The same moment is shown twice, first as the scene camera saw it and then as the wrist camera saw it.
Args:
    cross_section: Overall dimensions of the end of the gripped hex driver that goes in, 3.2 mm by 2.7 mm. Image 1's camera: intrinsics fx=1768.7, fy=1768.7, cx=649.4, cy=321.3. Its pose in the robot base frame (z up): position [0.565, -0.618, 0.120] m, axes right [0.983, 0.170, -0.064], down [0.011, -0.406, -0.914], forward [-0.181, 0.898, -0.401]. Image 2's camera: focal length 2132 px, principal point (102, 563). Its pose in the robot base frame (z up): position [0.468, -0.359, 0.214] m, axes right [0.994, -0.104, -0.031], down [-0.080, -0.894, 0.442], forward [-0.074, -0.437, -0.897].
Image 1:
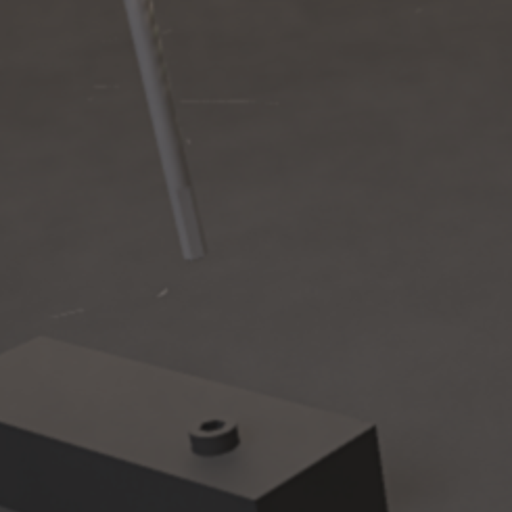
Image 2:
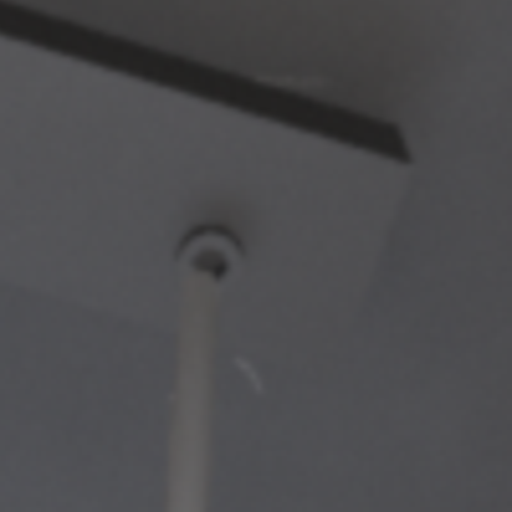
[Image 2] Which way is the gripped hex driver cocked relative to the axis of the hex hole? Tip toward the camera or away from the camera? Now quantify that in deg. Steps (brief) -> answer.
If it were straight, the gripped hex driver would be seen about 19° from end-on
It's seen about 21° from end-on
Its tail end leans 21 - 19 = 2° away from the camera, so its tip points toward the camera
Answer: Toward, 2°
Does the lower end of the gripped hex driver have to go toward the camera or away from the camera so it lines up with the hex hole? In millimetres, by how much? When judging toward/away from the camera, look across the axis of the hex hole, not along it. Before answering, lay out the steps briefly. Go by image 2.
Image 2: tip at (200, 284), hex hole at (210, 265)
Image 1: tip at (196, 256), hex hole at (212, 425)
Let g be the gap along the axis, d the offset away from image 2's camera, and s the offset to the right in image 2
s ≈ -1.0 mm
In image 2 it looks 1.6 mm out along the axis: 0.31 g + 0.95 d + 0.01 s = 1.6
In image 1 it looks 22.0 mm out along the axis: 0.9 g - 0.37 d - 0.21 s = 22.0
Solving: g = 22.0 mm, d = -5.5 mm
Answer: Away, 5.5 mm
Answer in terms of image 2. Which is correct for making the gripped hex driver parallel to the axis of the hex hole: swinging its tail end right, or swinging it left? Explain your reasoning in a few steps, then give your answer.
Tip at (200, 284)
30 mm back along its center line: (191, 430)
If it were straight, that would be at (204, 418)
The difference has a component of 13.4 px left
At about 13.69 px/mm, that's 13.4 / 13.69 = 1.0 mm
Its tail end leans asin(1.0 / 30) = 2° that way, so its tip points right
Answer: Right
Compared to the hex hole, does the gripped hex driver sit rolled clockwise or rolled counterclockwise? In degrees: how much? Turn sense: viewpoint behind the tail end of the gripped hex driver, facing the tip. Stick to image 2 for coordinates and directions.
Unclear from this view: somewhere between 10° clockwise and 23° counterclockwise. I'd look again from closer, or from another side.
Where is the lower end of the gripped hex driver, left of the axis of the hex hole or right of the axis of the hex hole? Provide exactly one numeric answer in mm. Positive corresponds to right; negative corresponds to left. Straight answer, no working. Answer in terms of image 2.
-1.0
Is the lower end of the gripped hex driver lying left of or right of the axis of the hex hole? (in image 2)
Left
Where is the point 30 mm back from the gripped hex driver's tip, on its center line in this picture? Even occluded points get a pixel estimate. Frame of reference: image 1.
(145, 33)
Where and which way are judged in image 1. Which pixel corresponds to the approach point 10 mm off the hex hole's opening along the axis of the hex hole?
(199, 357)
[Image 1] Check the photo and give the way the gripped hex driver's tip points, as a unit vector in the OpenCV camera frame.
[0.10, 0.90, 0.42]
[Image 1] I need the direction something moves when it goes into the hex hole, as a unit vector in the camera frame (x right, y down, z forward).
[0.06, 0.91, 0.40]
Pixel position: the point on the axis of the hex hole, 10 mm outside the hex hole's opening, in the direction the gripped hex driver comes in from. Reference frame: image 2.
(211, 299)
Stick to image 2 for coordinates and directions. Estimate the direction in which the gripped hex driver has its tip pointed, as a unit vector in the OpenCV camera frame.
[0.06, -0.47, 0.88]
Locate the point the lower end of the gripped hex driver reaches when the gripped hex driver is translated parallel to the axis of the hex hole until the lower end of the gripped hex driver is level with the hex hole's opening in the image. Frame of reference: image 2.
(198, 209)
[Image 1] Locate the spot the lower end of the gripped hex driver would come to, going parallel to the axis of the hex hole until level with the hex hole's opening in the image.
(223, 406)
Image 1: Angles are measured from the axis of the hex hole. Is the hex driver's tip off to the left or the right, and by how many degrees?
The right, 3°
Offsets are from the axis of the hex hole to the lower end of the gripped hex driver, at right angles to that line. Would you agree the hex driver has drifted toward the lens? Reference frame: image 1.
No
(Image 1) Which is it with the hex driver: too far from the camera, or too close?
Too far from the camera, 5.3 mm.
